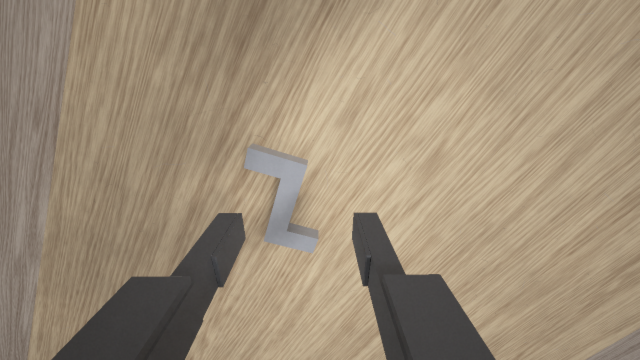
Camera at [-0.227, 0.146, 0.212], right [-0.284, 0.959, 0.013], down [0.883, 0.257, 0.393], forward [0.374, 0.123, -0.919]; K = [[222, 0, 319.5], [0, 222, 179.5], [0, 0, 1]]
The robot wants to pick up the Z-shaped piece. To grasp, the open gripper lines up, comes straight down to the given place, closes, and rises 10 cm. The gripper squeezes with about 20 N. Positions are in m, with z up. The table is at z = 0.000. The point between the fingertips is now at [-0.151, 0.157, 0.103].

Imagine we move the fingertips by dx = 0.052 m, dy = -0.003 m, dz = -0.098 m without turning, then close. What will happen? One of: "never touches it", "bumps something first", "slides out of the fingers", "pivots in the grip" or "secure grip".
secure grip

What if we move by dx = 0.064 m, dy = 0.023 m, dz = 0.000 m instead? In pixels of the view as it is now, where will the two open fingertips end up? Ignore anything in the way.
[262, 306] and [352, 306]

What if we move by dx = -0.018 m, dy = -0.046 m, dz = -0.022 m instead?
[185, 163] and [287, 163]
